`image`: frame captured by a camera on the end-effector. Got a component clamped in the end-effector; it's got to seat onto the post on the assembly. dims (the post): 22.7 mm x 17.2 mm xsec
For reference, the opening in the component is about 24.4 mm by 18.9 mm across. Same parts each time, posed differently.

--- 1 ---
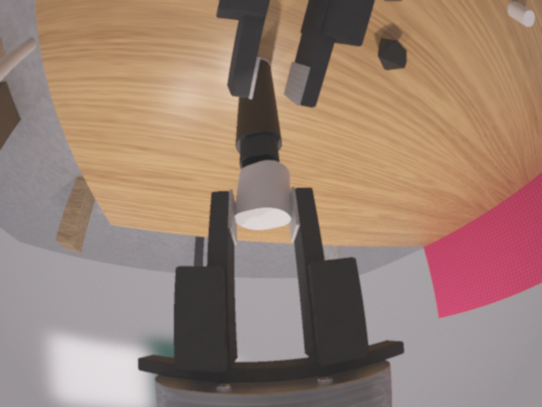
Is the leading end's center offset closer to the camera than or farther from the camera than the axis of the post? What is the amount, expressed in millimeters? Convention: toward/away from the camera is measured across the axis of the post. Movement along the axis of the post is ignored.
Closer, 2 mm

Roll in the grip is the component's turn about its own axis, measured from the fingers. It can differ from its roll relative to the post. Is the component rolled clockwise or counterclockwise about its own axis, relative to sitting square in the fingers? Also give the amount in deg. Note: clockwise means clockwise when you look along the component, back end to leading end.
Counterclockwise, 29°

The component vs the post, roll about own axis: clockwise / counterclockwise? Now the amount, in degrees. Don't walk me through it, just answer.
Counterclockwise, 17°
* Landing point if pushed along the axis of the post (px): [263, 162]
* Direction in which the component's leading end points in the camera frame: [0.03, -0.87, 0.49]

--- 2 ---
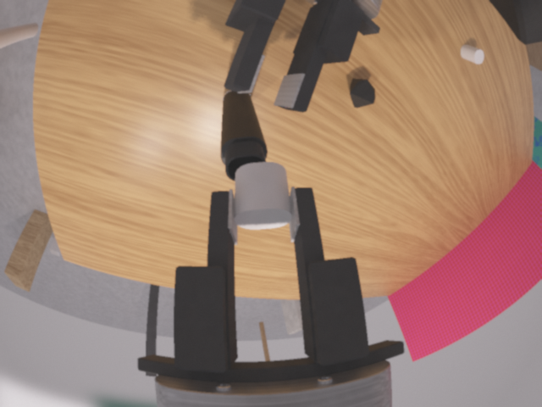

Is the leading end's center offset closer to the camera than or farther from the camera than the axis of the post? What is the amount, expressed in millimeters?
Farther, 3 mm

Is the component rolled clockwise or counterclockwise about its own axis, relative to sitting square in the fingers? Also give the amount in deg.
Counterclockwise, 5°

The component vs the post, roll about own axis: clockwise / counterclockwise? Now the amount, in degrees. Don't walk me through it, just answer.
Counterclockwise, 5°
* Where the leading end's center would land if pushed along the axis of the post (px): [259, 170]
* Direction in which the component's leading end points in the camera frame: [-0.06, -0.87, 0.49]

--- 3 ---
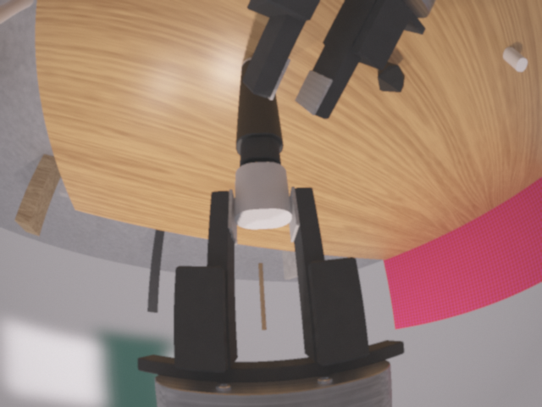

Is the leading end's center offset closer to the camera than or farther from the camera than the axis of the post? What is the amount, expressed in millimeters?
0 mm

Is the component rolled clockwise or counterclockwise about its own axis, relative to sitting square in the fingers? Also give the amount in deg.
0°

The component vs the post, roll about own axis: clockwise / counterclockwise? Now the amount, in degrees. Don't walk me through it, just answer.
0°
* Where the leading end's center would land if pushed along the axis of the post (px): [260, 167]
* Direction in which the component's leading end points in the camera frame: [-0.06, -0.87, 0.49]

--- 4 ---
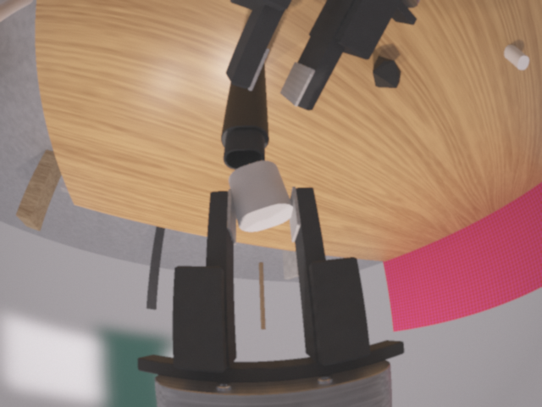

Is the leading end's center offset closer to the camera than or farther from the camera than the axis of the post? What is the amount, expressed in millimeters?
Farther, 4 mm

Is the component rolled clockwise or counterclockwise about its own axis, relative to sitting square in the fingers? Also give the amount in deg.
Counterclockwise, 10°

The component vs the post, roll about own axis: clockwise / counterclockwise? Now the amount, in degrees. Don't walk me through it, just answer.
Counterclockwise, 10°
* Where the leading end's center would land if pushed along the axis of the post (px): [253, 164]
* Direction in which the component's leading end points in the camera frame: [-0.27, -0.82, 0.50]

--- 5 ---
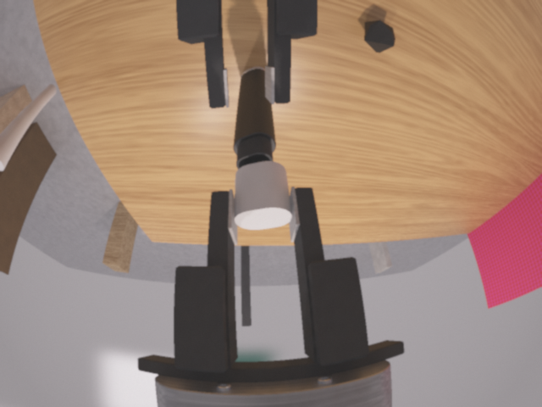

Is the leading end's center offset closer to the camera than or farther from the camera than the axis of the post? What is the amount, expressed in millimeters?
Closer, 9 mm

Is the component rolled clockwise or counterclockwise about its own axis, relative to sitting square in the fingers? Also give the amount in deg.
Counterclockwise, 14°

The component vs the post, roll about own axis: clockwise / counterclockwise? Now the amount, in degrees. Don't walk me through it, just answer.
Clockwise, 11°
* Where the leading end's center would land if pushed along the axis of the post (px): [260, 153]
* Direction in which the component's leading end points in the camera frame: [-0.06, -0.87, 0.49]
